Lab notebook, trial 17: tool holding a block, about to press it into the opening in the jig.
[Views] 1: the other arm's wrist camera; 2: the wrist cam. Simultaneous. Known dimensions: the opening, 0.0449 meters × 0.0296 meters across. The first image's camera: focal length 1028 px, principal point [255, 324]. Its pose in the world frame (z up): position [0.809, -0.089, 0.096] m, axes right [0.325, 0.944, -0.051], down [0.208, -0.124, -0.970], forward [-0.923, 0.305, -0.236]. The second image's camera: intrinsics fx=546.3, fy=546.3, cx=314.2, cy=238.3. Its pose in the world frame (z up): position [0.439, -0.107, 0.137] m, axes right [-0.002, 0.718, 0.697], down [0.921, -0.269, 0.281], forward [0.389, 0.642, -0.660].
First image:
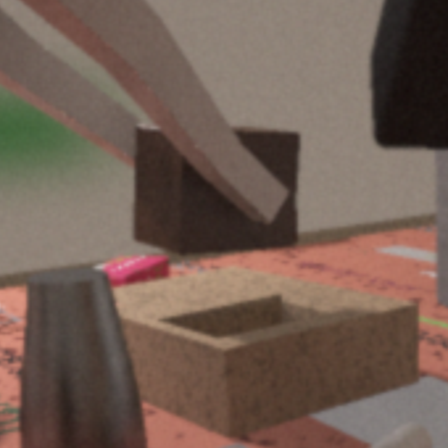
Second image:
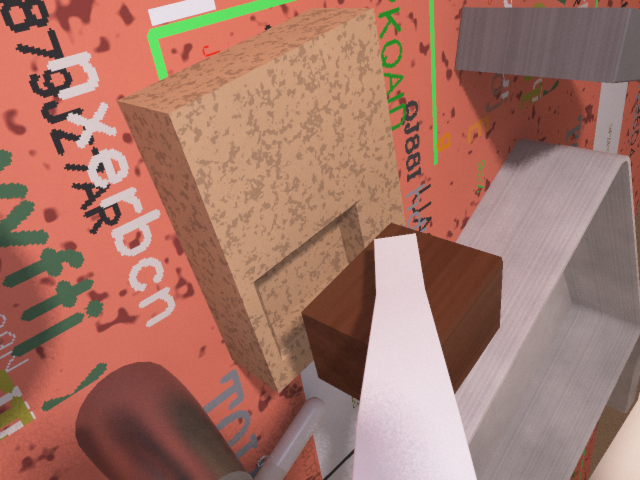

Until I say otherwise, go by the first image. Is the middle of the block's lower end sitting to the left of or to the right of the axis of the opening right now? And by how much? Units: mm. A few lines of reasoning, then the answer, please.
Leading end at [213, 244], opening at [253, 314]
Gap along the axis ≈ 21.6 mm
Pushed straight in, it lands at [217, 314]
Its miss has a component of 35.1 px left
Scale that way ≈ 3.28 px/mm
Offset = 35.1 / 3.28 = 10.7 mm
=> 10.7 mm left
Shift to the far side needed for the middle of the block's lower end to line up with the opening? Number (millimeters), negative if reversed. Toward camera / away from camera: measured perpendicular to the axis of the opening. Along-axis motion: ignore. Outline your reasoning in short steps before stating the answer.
The first image: leading end at [213, 244], opening at [253, 314]
The second image: leading end at [353, 297], opening at [323, 278]
Let g be the gap along the axis, d the offset away from the first image's camera, and s the offset to the right in the first image
s ≈ -10.7 mm
In the first image it looks 21.5 mm out along the axis: 0.97 g + 0.23 d = 21.5
In the second image it looks 1.4 mm across the axis (down is positive): -0.95 d - 0.32 s = 1.4
Solving: g = 21.7 mm, d = 2.1 mm
=> -2.1
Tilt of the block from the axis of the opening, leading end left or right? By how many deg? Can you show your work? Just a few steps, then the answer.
Leading end at [213, 244]
10 mm back along its center line: [215, 211]
If it were straight, that would be at [211, 211]
The difference has a component of 3.6 px right
At about 3.35 px/mm, that's 3.6 / 3.35 = 1.1 mm
Its tail end leans asin(1.1 / 10) = 6° that way, so its leading end points left
=> 6° left
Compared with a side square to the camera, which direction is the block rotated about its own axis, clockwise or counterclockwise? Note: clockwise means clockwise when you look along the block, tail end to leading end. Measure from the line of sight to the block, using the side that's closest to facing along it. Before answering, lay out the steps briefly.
Across its leading end, its midline runs from [157, 248] to [265, 241]
Square to the camera, that would run from [148, 241] to [278, 248]
So it's rolled about 35° counterclockwise
=> Counterclockwise
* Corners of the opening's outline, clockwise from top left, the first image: [164, 319], [281, 295], [340, 308], [219, 336]
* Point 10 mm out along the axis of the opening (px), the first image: [251, 282]
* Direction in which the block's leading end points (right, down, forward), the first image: [-0.06, 0.97, 0.23]
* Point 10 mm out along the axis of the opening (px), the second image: [345, 288]
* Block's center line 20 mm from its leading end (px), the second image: [414, 323]
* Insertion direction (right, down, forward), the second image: [-0.70, -0.28, 0.66]
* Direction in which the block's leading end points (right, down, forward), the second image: [-0.77, -0.28, 0.58]
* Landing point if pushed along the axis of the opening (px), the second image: [301, 272]
